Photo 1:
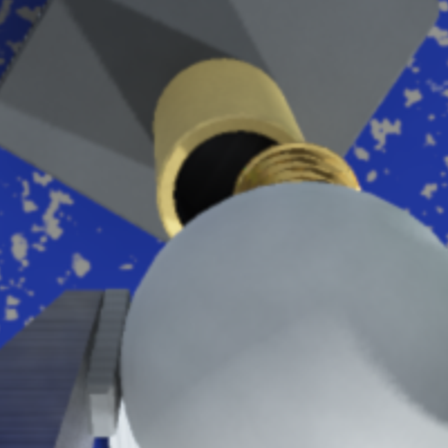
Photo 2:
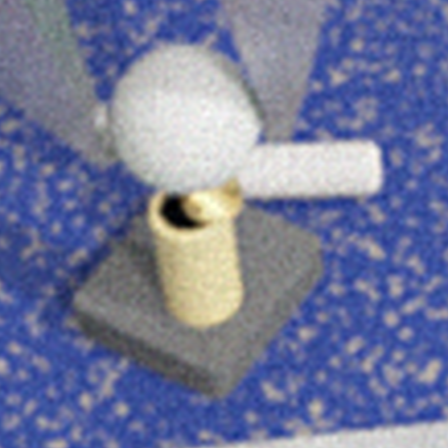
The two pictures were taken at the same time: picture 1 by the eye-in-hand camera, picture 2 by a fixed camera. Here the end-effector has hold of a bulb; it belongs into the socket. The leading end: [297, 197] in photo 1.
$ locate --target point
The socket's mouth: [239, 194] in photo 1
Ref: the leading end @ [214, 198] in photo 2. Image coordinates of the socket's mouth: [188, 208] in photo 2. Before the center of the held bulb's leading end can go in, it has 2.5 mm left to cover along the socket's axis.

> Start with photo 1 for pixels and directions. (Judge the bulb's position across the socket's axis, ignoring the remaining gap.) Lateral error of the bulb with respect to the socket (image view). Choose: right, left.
Right

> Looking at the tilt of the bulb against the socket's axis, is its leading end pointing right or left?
Right

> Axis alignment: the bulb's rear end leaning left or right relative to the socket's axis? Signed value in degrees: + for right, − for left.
-8

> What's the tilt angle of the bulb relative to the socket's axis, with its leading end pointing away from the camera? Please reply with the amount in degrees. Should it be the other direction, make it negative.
-8
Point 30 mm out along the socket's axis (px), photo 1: [263, 293]
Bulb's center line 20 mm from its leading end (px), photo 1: [301, 292]
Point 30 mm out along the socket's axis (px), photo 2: [173, 116]
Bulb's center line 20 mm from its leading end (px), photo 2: [196, 150]
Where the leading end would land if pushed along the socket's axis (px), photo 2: [215, 205]
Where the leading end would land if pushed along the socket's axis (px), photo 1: [294, 190]
